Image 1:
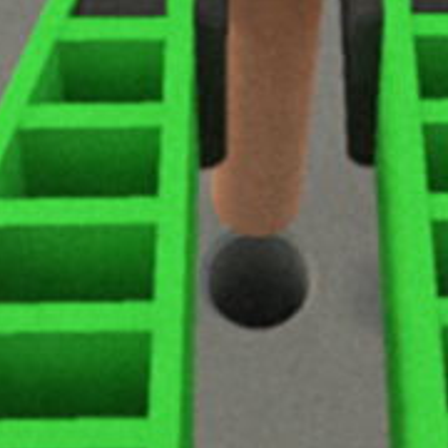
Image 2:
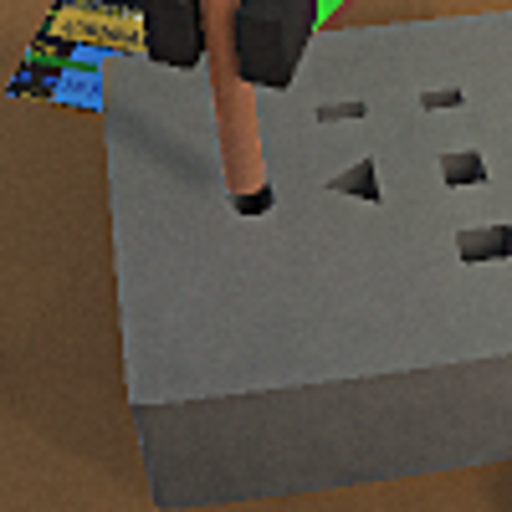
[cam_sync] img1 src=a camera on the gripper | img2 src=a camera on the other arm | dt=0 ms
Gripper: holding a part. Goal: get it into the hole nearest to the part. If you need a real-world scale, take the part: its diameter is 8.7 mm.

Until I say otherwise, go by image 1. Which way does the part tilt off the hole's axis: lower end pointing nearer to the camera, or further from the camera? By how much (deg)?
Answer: 0°
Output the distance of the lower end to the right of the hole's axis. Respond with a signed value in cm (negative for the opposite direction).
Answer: 0.0
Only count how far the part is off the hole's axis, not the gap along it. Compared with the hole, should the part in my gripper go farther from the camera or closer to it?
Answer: It should go closer to the camera.
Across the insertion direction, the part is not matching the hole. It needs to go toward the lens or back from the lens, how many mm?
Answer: Toward the lens, 3 mm.
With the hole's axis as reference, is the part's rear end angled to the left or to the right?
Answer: Right
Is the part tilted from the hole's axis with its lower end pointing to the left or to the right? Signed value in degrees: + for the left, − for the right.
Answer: +3
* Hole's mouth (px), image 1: x=258, y=276
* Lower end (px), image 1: x=256, y=195
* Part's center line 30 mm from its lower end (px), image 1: x=272, y=8
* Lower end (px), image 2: x=244, y=180
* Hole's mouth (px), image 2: x=250, y=195
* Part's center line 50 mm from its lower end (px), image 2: x=222, y=11
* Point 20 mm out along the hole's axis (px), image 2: x=247, y=136
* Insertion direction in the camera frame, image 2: [-0.04, 0.74, 0.67]
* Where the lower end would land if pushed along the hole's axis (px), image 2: x=246, y=206
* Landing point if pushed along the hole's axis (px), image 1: x=257, y=244
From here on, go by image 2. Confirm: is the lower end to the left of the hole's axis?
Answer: Yes
